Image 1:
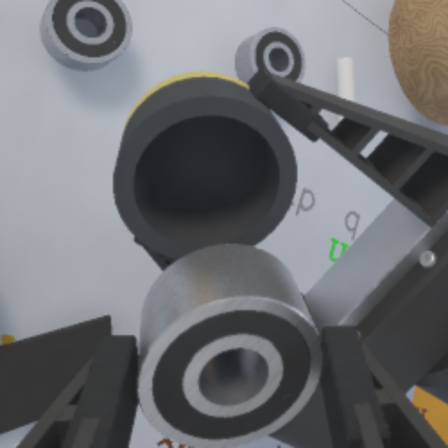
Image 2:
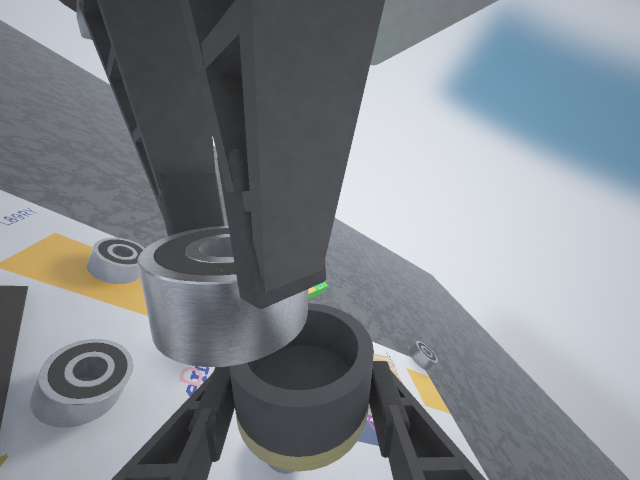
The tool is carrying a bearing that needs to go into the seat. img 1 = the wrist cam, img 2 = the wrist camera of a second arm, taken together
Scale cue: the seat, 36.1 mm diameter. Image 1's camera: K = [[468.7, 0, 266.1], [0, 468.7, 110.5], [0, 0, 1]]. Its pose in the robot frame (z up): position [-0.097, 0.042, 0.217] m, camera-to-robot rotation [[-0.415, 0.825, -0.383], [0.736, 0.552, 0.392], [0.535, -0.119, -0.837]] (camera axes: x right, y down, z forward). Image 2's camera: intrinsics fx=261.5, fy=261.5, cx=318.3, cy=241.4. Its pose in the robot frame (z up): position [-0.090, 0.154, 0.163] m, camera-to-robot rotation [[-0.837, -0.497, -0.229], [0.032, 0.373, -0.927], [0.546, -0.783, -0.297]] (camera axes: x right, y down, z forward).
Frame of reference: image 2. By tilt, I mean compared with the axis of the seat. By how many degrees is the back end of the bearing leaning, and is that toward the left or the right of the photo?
2.2°, toward the right.
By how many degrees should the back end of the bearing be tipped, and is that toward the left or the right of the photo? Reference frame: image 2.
2.2°, toward the left.
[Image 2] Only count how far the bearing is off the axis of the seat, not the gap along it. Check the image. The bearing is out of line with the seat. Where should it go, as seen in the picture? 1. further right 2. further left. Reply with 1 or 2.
1
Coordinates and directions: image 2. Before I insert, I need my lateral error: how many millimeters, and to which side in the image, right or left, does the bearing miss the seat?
18 mm, left
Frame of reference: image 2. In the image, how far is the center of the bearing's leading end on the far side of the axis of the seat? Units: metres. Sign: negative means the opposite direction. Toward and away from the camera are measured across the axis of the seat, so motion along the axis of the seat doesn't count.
-0.011
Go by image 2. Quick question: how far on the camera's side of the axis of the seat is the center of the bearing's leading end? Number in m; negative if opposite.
+0.011
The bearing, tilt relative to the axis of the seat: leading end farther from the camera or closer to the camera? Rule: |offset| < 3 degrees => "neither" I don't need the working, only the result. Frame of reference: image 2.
neither
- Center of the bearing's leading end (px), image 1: [222, 314]
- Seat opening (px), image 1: [208, 184]
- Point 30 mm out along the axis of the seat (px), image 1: [222, 257]
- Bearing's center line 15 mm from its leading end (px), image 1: [232, 368]
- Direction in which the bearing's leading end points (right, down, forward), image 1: [-0.21, -0.29, 0.93]
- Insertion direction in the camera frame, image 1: [-0.20, -0.32, 0.93]
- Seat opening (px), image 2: [302, 341]
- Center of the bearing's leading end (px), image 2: [235, 311]
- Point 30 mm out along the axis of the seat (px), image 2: [301, 256]
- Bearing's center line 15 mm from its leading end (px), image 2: [232, 254]
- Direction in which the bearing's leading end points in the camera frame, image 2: [-0.05, 0.95, 0.32]
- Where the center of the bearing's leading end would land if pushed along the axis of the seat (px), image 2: [243, 378]
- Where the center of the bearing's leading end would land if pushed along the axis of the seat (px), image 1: [213, 255]
